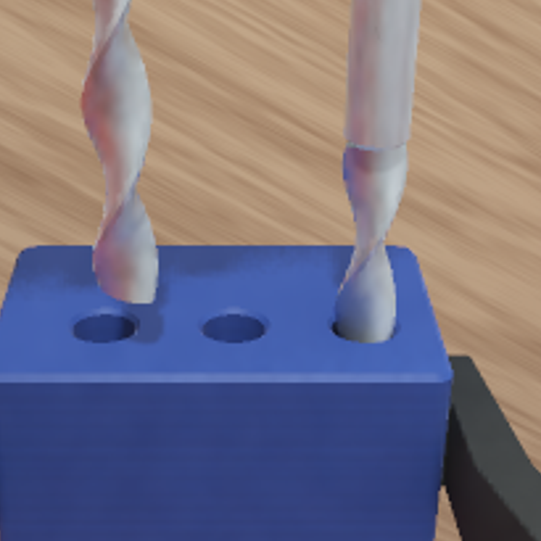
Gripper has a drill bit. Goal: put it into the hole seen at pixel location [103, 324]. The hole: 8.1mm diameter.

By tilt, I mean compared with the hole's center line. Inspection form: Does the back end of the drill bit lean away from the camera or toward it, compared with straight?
The back end leans 3° toward the camera.
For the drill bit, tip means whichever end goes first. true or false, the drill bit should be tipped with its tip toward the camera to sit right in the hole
true
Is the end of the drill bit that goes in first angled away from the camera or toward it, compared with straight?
away
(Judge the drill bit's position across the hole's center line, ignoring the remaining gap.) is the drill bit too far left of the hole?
no
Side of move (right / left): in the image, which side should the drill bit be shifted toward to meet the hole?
Left
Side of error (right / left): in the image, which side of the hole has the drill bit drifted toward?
Right
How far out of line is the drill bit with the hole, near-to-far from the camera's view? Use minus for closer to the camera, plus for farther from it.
-6.5 mm
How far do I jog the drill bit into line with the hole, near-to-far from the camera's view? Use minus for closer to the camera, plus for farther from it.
+6.5 mm
